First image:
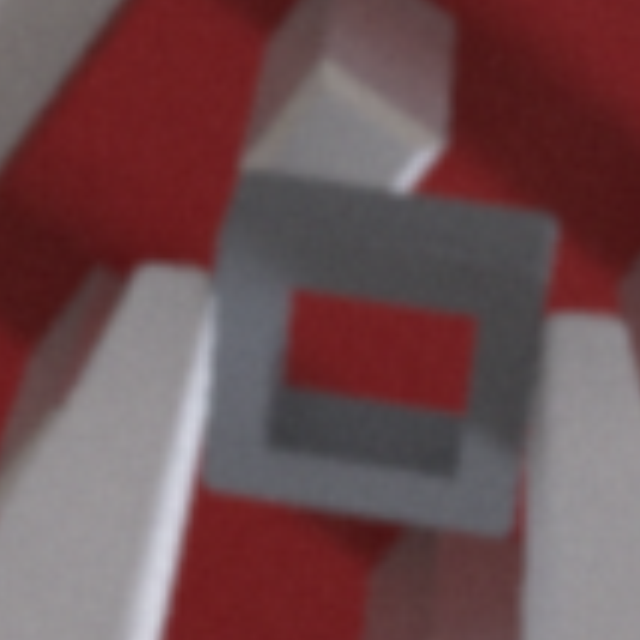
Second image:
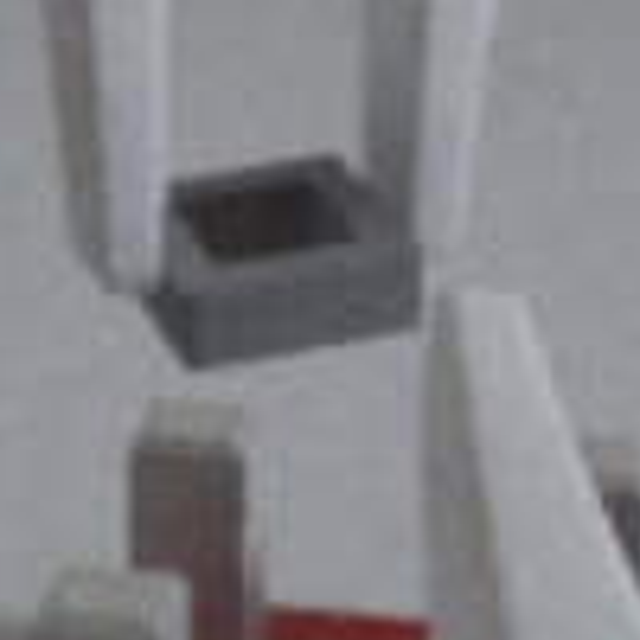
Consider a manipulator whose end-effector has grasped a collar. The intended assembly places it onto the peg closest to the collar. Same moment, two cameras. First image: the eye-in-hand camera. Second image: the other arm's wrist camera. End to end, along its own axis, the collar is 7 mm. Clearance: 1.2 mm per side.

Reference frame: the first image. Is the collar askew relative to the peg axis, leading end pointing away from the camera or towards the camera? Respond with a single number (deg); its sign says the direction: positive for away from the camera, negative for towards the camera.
-6

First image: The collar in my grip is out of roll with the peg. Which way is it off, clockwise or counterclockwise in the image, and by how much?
Counterclockwise, by 30°.

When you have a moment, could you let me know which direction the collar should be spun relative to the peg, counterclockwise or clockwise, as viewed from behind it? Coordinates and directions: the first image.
Clockwise

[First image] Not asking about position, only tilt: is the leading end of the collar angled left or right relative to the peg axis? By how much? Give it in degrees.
right, 4°

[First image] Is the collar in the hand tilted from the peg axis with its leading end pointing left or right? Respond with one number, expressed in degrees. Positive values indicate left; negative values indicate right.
-4

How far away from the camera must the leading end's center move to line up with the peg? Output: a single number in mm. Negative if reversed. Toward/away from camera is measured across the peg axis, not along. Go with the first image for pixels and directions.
-4.9
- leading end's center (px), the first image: [384, 322]
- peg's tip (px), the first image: [340, 163]
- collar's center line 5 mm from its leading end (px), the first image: [373, 366]
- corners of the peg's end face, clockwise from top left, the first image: [326, 89], [419, 153], [353, 235], [261, 173]
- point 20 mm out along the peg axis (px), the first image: [318, 301]
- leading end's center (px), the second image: [265, 297]
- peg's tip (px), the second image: [197, 418]
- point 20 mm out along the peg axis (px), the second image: [198, 194]
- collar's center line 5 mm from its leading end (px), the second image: [264, 243]
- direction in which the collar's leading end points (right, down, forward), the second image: [0.04, 0.90, 0.42]
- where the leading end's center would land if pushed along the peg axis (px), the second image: [264, 434]
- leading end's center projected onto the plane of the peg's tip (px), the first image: [393, 237]
